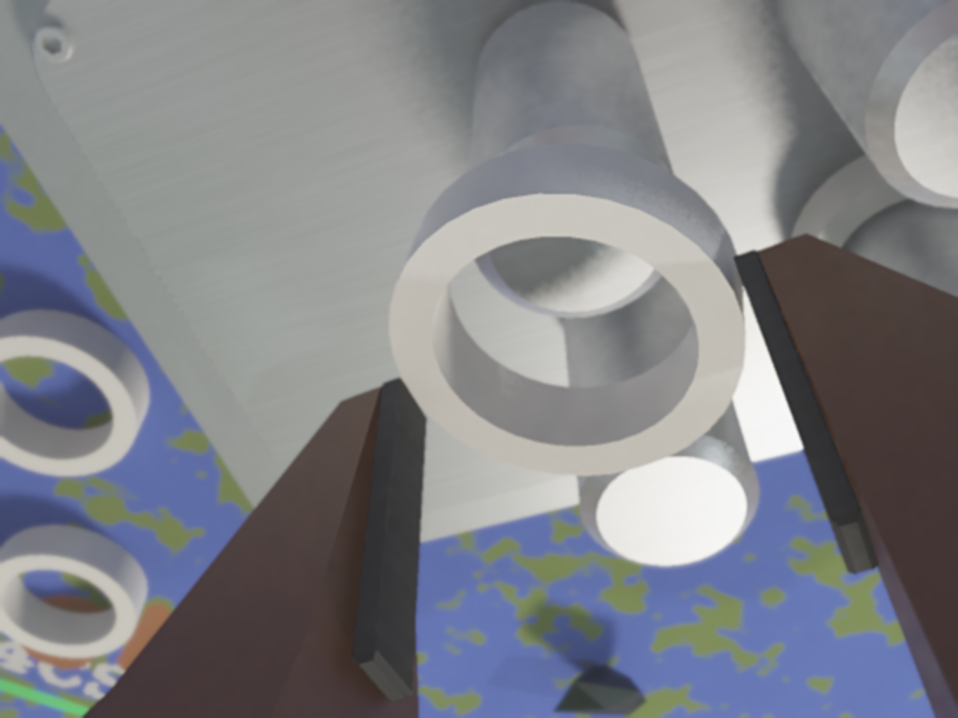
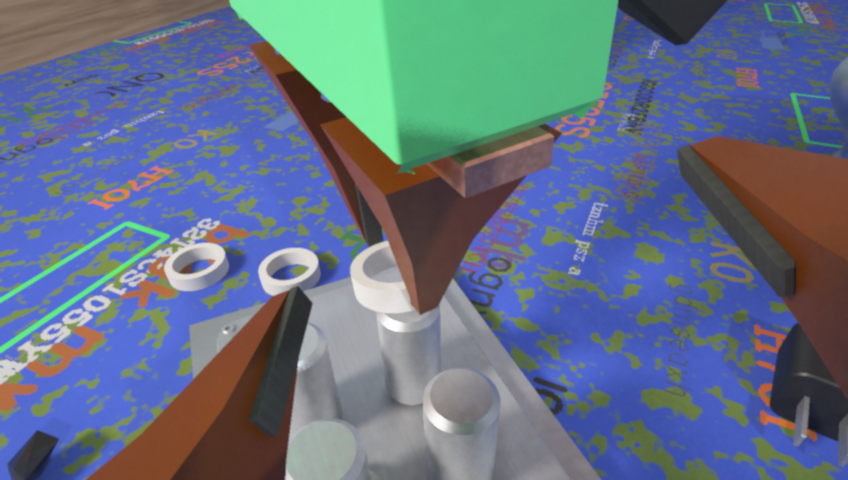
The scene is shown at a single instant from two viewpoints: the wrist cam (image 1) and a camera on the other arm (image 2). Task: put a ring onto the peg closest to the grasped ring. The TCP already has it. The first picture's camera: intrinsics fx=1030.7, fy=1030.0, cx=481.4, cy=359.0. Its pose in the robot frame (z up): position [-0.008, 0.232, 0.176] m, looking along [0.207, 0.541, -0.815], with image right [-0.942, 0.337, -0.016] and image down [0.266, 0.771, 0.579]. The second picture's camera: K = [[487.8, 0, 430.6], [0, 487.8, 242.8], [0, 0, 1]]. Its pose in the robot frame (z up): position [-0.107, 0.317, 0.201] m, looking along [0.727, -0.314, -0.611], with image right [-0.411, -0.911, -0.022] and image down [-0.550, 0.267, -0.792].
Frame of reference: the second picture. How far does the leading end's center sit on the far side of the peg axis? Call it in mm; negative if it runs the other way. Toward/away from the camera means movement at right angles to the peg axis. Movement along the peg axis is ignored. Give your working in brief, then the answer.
The second picture: leading end at [402, 284], peg at [407, 303]
The first picture: leading end at [572, 292], peg at [575, 237]
Let g be the gap along the axis, d the offset away from the second picture's camera, and s the offset to the right in the second picture
s ≈ -1.3 mm
In the second picture it looks 6.2 mm out along the axis: 0.71 g + 0.7 d = 6.2
In the first picture it looks -0.9 mm across the axis (right is positive): -0.99 d + 0.15 s = -0.9
Solving: g = 8.0 mm, d = 0.7 mm
So: 0.7
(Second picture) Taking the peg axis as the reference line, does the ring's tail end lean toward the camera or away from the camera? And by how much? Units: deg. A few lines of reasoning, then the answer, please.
If it were straight, the ring would be seen about 48° from end-on
It's seen about 56° from end-on
Its tail end leans 56 - 48 = 8° away from the camera, so its leading end points toward the camera
So: 8° away
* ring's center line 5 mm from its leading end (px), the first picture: [566, 325]
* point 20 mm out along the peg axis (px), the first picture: [590, 358]
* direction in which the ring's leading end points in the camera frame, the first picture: [0.16, -0.63, 0.76]
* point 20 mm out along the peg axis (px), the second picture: [404, 255]
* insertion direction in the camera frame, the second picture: [0.02, 0.79, 0.61]
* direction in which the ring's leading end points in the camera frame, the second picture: [0.10, 0.87, 0.49]
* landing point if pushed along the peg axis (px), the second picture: [403, 302]
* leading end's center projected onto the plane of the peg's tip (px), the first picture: [567, 249]
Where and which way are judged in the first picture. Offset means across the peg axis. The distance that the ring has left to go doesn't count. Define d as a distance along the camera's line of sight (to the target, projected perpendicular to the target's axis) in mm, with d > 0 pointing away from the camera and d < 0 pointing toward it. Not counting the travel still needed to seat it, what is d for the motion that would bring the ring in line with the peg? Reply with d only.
-1.2
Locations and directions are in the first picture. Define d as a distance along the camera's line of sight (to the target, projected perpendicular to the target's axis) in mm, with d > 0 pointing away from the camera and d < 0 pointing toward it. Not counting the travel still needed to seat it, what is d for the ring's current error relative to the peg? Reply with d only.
1.2
